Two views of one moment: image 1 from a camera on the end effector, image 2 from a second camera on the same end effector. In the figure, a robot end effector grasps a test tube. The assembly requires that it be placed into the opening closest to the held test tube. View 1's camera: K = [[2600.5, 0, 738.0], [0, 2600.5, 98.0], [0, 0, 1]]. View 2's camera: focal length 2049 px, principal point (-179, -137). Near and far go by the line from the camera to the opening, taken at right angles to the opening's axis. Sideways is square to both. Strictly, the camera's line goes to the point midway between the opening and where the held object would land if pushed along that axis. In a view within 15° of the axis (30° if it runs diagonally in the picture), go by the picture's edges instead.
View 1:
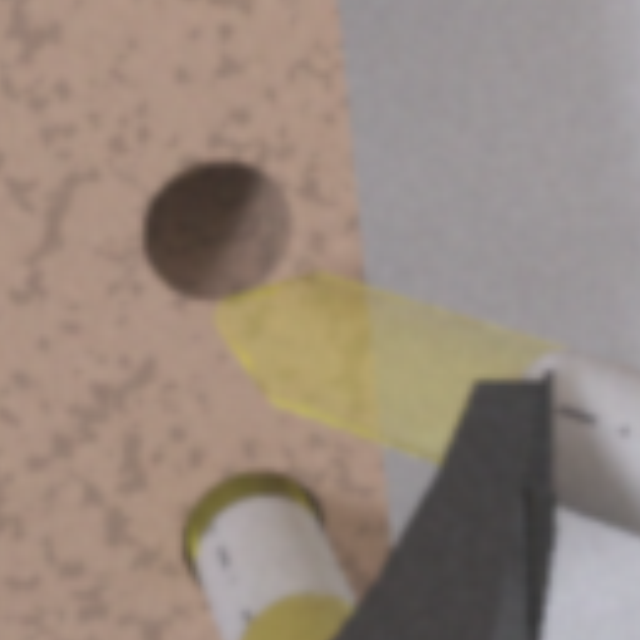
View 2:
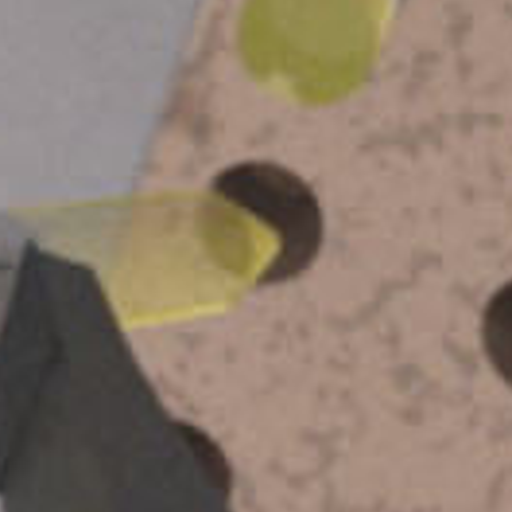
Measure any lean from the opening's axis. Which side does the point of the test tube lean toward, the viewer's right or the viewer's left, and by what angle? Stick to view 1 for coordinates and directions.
The viewer's left, 28°
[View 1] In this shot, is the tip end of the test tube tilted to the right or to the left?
It's tilted to the left.
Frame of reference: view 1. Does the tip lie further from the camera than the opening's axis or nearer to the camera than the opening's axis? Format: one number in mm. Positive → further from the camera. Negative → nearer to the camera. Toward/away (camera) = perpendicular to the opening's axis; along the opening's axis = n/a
1.9
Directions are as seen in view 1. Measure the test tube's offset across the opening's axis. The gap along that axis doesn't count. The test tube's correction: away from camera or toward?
Toward the camera.
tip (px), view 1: (227, 314)
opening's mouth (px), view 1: (217, 230)
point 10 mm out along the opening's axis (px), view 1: (239, 273)
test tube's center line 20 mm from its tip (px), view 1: (409, 375)
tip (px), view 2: (267, 242)
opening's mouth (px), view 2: (259, 223)
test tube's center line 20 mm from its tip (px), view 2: (120, 261)
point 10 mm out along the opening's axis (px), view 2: (244, 255)
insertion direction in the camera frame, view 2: [0.33, -0.12, 0.93]
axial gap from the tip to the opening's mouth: 11.5 mm
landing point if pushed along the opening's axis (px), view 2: (283, 204)
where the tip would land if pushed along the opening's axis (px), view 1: (202, 263)
